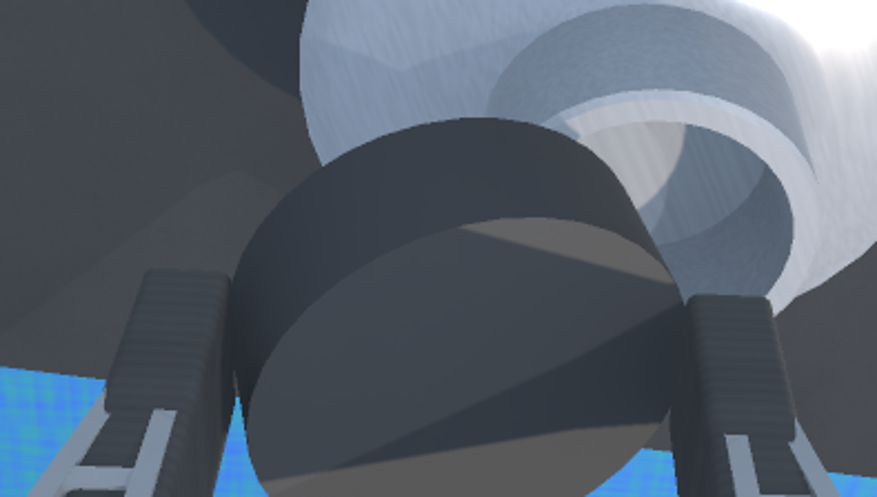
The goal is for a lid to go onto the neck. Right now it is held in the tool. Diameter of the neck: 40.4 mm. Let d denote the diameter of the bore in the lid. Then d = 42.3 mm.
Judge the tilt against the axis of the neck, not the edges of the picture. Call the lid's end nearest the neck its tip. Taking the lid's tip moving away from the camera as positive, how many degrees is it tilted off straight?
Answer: -3.0°
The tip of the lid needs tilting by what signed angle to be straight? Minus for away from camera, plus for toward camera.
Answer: -3.0°
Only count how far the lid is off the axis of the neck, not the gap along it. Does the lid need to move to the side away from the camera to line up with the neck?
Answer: Yes
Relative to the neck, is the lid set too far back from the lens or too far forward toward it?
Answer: Too far forward toward the lens, 1.7 mm.
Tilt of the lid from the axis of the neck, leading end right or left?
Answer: left
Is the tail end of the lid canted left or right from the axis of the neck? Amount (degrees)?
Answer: 16.4° right
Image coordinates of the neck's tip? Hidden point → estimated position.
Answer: (650, 238)
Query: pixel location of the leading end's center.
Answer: (439, 286)
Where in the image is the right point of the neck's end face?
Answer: (817, 235)
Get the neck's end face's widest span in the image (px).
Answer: 334
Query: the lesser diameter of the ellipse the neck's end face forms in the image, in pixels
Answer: 260
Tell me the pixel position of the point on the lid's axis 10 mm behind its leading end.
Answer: (462, 351)
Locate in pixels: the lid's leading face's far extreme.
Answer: (447, 428)
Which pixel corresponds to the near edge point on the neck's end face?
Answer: (654, 100)
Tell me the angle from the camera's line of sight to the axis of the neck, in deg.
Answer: 39.8
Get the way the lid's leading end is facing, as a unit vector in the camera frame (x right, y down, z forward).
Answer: [-0.29, -0.51, 0.81]
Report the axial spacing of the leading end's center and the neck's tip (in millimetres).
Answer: 9.6
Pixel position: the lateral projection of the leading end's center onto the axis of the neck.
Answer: (657, 294)
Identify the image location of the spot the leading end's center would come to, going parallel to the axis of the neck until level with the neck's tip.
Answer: (443, 230)
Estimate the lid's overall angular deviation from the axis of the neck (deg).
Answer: 16.6
